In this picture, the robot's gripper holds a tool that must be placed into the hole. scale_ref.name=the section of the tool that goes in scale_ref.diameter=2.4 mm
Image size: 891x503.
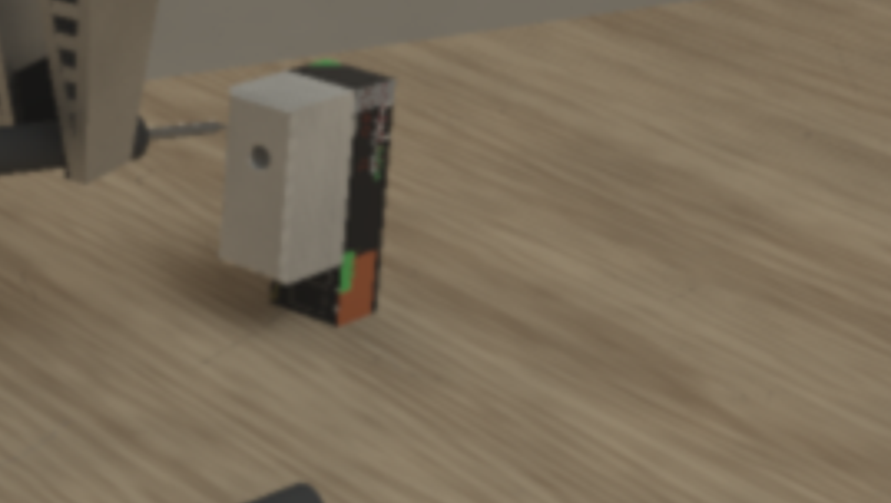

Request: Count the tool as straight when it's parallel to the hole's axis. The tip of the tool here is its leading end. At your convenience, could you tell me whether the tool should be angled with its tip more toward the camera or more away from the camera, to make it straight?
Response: Away
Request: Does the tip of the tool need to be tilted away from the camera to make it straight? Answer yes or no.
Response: yes
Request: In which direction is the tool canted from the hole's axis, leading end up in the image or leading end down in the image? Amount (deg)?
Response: Down, 8°
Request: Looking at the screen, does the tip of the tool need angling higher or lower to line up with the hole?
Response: Higher
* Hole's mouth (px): (259, 157)
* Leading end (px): (225, 126)
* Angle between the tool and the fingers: 76°
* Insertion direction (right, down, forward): [0.66, -0.17, 0.73]
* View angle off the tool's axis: 46°
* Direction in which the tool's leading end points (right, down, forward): [0.74, -0.06, 0.67]
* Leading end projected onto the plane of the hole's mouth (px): (253, 117)
